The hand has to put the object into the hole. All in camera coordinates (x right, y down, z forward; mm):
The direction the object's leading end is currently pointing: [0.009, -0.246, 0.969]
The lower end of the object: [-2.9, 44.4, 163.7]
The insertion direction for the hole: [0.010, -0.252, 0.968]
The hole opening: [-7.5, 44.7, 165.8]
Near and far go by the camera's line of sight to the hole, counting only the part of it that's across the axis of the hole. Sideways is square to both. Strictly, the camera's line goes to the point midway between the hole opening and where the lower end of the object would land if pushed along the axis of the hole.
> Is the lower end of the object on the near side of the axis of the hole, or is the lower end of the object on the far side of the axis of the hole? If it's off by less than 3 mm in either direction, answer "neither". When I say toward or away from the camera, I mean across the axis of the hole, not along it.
neither
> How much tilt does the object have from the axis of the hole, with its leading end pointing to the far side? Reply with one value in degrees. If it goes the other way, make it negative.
0
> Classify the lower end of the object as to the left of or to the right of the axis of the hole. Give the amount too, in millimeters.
right, 4.6 mm
